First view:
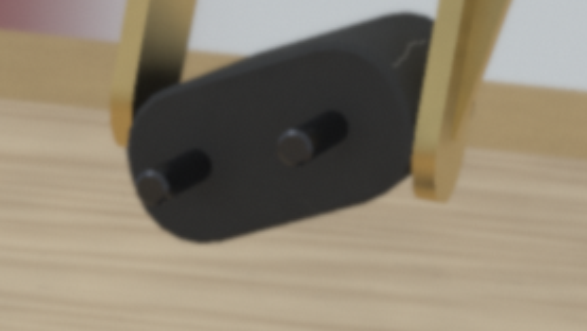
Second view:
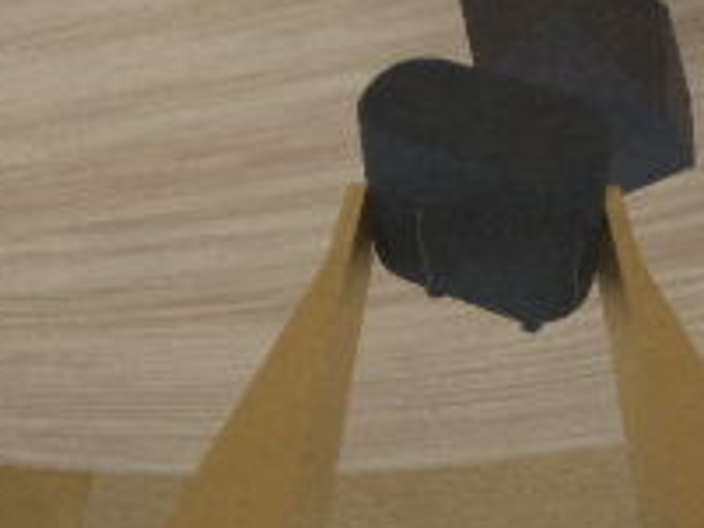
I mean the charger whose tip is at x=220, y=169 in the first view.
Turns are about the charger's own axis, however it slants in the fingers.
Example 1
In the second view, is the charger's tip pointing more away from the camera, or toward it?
Away
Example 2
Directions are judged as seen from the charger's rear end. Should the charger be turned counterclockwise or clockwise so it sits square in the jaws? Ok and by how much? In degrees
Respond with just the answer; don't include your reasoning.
Counterclockwise, 24 degrees
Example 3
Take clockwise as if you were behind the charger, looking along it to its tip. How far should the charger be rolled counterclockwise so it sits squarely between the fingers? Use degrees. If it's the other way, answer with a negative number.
24
